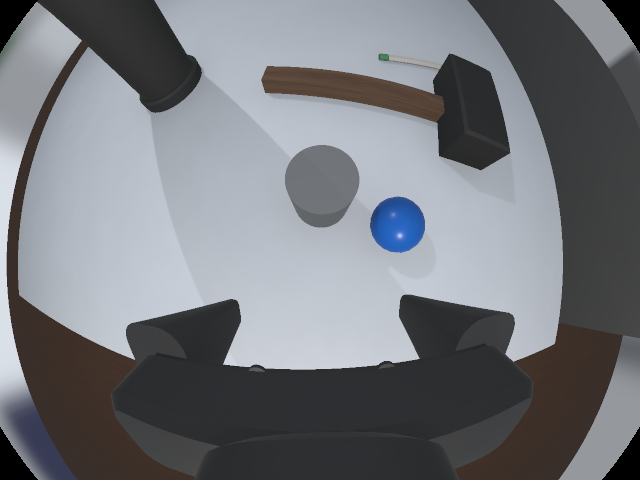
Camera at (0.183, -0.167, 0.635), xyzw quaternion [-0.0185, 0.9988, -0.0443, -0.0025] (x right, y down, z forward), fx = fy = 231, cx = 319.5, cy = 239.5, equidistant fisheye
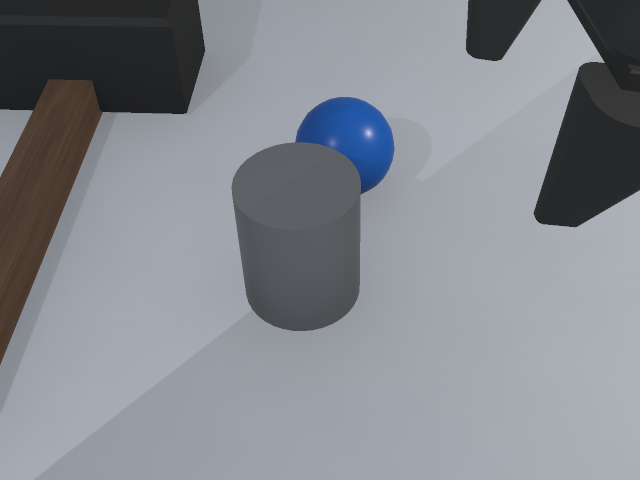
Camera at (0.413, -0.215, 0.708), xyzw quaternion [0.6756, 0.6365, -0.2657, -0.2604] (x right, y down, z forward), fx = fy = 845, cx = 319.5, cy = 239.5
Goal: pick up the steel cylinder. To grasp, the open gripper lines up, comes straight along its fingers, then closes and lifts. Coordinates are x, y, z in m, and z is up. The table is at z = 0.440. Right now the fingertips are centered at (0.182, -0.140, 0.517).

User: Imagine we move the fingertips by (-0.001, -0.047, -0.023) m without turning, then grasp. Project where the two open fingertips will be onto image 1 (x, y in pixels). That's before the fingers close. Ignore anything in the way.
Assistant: (255, 229) and (390, 226)

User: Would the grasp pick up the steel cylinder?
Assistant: No
